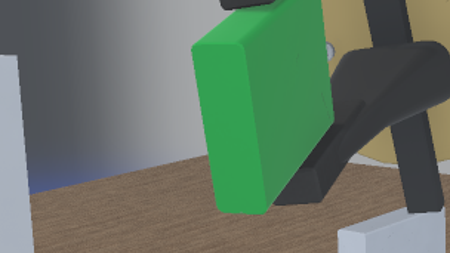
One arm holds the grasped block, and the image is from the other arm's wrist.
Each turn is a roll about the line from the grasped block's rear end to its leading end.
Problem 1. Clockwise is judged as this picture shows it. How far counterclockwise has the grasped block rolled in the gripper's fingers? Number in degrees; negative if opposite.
-7

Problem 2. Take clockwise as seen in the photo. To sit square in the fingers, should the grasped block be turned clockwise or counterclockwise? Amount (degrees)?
Counterclockwise, 7°

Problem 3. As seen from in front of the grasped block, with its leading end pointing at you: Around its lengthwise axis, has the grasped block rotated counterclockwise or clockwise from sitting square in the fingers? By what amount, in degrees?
Clockwise, 7°
